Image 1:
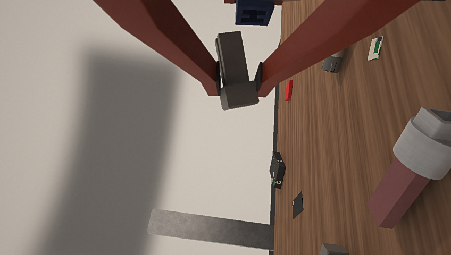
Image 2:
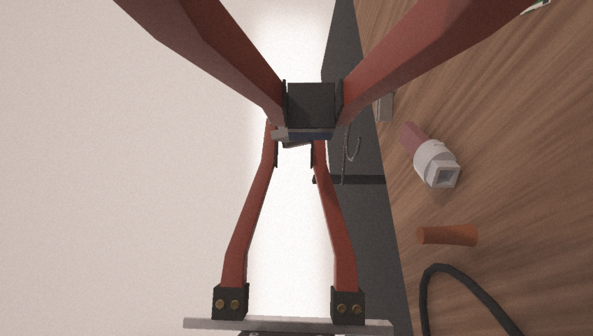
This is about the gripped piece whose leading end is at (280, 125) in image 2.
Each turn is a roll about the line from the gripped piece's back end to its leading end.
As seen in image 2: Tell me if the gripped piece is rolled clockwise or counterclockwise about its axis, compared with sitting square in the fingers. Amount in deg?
13° counterclockwise
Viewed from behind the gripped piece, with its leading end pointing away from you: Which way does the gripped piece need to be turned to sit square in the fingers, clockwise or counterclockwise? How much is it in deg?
13° counterclockwise
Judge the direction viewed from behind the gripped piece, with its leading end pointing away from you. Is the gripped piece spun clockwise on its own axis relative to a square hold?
yes
